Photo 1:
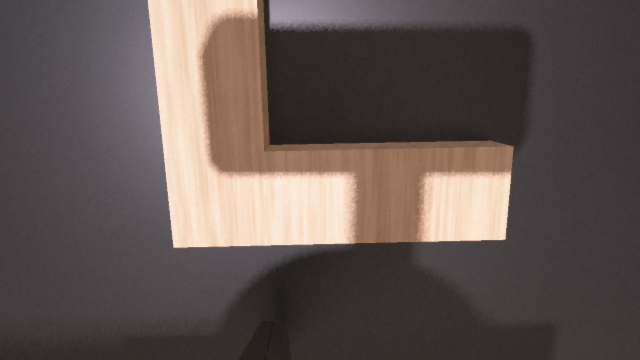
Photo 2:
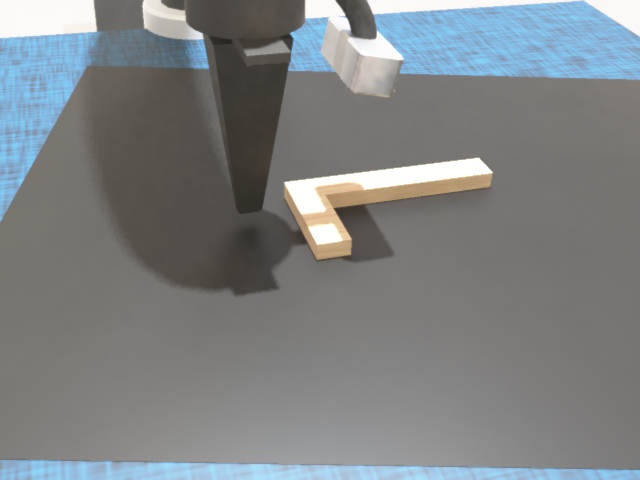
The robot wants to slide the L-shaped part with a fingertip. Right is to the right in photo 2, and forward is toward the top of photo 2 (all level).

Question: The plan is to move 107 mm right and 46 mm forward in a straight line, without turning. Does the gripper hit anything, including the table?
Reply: Yes.
